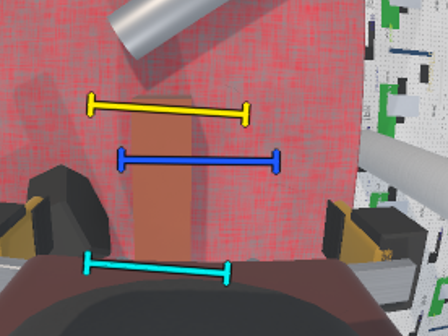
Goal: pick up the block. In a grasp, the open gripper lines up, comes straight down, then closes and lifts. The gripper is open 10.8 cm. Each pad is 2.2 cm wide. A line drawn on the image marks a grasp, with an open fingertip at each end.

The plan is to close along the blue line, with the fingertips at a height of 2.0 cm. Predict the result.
It's held firmly, and lifts cleanly.
